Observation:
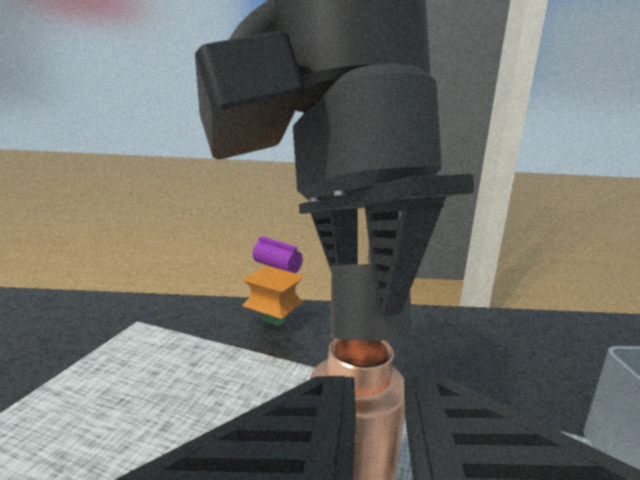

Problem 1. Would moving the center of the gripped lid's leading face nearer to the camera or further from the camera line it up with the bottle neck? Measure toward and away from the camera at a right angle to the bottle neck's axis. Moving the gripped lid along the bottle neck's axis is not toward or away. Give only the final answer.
further
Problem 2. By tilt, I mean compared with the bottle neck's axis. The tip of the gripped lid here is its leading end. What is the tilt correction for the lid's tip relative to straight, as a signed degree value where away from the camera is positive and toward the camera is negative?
+27.5°
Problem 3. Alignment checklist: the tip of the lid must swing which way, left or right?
left
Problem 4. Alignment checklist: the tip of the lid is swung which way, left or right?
right
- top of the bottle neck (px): [361, 349]
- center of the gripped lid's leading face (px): [370, 337]
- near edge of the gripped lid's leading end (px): [368, 340]
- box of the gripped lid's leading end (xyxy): [331, 334, 411, 340]
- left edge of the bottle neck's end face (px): [330, 345]
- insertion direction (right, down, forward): [-0.04, 0.94, 0.34]
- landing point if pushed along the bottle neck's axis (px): [368, 358]
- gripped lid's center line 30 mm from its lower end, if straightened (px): [376, 274]
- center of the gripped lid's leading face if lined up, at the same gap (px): [363, 328]
